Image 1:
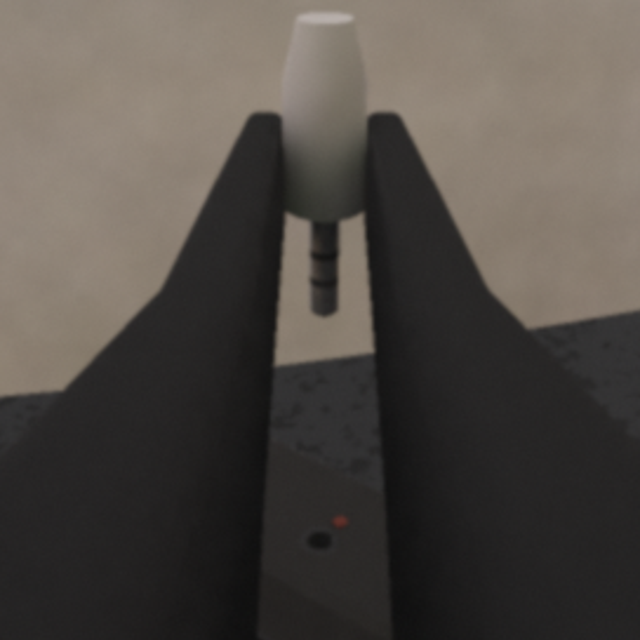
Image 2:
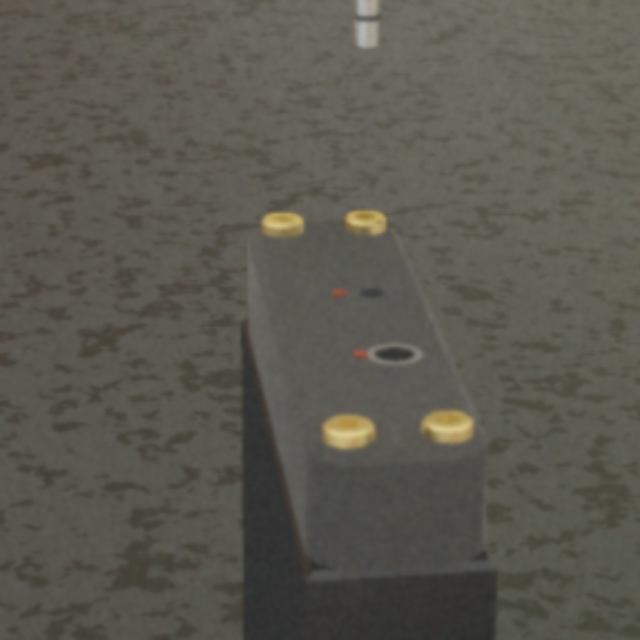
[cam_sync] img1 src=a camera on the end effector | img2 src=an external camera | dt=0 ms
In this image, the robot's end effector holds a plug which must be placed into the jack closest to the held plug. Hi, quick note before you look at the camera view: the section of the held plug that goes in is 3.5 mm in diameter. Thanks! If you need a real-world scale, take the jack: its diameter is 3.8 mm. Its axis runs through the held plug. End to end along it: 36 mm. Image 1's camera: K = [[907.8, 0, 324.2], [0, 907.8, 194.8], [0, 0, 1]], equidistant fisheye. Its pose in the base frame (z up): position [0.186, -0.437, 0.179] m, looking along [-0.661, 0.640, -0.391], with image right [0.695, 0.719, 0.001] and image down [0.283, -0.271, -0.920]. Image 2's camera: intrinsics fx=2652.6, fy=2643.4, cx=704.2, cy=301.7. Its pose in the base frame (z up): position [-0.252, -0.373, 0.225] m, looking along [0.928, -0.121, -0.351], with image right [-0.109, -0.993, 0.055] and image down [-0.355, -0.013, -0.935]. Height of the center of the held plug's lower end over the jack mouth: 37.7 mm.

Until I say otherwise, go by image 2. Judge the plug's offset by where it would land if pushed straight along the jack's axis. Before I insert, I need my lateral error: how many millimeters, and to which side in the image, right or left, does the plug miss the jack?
1 mm, left
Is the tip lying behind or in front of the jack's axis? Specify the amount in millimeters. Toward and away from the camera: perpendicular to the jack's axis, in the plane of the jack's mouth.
0 mm
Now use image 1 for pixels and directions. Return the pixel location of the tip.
x=324, y=312
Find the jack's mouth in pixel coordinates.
x=320, y=540
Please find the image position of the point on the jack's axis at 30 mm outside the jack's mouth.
x=319, y=368
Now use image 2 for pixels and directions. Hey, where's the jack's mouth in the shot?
x=371, y=293
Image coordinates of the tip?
x=367, y=47
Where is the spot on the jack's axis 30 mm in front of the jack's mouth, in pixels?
x=373, y=99
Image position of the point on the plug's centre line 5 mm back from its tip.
x=367, y=13
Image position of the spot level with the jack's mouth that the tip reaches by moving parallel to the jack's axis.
x=364, y=293
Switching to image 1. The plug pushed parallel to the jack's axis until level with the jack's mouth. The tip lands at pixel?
x=323, y=536
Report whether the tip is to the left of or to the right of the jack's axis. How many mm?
1 mm right
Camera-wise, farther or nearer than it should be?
Farther
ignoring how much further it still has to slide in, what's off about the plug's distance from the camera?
it's too far
